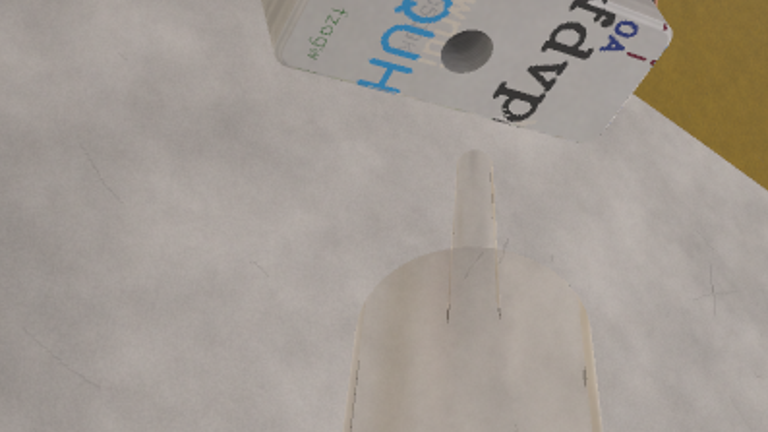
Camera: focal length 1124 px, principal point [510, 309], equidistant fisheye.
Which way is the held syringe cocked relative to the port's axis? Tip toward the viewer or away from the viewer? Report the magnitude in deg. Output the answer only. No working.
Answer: 17° away

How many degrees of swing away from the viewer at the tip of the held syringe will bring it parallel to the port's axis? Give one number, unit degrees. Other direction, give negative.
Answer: -17

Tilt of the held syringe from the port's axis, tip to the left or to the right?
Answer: Right

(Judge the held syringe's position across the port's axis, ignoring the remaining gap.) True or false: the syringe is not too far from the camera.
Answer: False
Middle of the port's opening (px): [467, 51]
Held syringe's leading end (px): [474, 165]
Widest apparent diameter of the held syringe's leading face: 36 px
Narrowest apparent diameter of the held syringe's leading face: 30 px
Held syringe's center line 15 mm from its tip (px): [473, 273]
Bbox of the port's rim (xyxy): [440, 30, 492, 73]
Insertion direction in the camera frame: [-0.29, -0.75, 0.59]
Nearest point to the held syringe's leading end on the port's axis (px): [495, 115]
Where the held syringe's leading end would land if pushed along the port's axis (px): [448, 100]
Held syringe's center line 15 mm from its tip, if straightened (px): [529, 300]
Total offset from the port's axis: 5.5 mm
